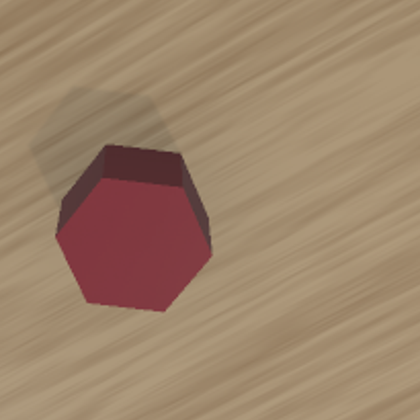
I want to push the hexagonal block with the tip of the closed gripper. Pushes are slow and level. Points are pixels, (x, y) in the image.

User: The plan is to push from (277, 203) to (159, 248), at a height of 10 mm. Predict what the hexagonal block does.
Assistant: It slides, and turns clockwise by about 30° (seen from above).
